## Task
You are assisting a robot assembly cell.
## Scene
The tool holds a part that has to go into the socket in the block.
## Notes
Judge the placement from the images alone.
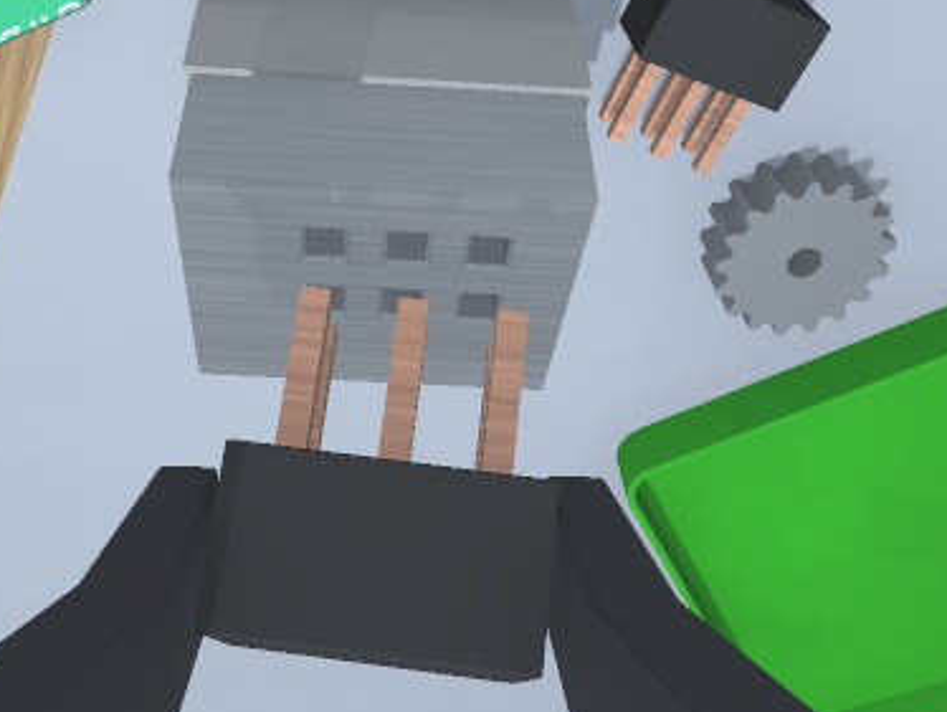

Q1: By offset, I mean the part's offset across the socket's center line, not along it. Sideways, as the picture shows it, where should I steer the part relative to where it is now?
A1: Further left

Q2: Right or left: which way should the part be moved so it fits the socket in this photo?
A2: left

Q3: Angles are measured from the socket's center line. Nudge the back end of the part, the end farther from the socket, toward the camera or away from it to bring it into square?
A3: Toward the camera

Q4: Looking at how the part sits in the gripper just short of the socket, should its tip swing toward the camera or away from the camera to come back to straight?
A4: Its tip should swing 20° away from the camera.

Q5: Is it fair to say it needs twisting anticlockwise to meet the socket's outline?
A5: No

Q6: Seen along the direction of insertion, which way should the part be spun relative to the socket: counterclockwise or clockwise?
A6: It should be spun clockwise.

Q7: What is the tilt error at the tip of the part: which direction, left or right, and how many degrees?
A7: Right, 7°

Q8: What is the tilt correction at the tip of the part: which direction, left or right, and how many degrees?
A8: Left, 7°

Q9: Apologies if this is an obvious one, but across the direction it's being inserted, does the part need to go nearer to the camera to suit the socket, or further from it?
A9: further

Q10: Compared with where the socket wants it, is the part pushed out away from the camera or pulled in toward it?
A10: Pulled in

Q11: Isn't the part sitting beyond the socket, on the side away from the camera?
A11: No
